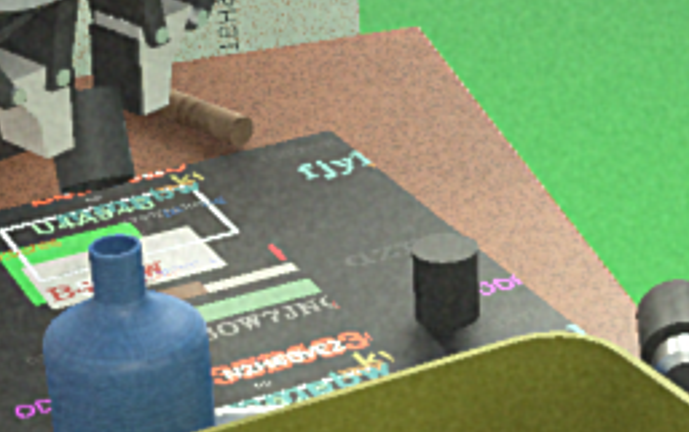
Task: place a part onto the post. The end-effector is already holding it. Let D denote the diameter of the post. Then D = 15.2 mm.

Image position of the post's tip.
x=114, y=245
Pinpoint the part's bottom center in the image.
x=98, y=185
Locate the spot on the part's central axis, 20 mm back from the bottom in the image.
x=84, y=114
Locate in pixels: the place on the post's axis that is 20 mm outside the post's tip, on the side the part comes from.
x=107, y=180
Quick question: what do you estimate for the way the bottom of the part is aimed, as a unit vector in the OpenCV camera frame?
[0.19, 0.98, -0.05]
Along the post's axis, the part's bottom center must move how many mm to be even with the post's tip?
20 mm
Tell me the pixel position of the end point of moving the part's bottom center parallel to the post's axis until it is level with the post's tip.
x=105, y=249
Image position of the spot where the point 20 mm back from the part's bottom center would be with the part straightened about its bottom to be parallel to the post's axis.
x=90, y=117
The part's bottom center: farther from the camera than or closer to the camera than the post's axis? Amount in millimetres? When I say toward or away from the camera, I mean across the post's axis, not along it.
closer, 2 mm
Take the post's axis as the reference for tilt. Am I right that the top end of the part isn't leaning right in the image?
Yes
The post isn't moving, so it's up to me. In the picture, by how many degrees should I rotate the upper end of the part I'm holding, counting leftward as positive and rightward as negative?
-5°
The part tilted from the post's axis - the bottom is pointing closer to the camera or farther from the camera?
closer
